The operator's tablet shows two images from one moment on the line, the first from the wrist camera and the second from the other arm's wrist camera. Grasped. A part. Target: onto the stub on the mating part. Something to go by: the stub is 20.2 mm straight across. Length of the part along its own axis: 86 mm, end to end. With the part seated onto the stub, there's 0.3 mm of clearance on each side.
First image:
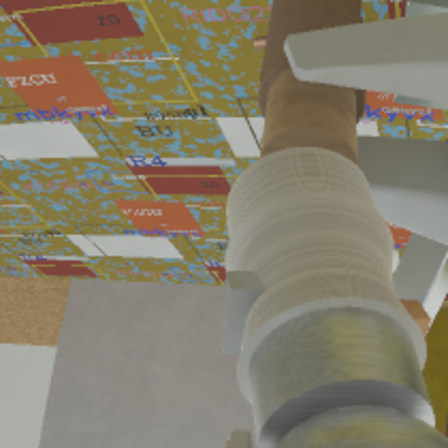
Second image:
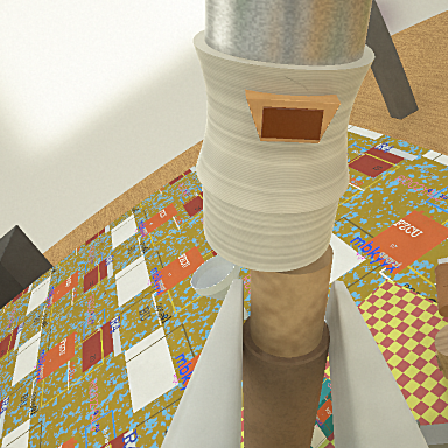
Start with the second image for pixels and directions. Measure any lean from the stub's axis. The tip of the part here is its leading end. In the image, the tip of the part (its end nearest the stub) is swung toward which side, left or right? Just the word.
left

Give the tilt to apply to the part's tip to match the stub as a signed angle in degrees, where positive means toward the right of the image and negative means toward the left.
+4°

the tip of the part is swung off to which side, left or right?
left

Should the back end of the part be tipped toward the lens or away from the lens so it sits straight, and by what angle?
Away from the lens, 9°

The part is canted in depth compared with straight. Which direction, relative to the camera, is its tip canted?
Away from the camera

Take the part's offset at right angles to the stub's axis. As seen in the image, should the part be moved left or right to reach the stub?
Right

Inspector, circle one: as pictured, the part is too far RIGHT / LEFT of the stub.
Left

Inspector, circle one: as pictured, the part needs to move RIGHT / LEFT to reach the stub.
Right
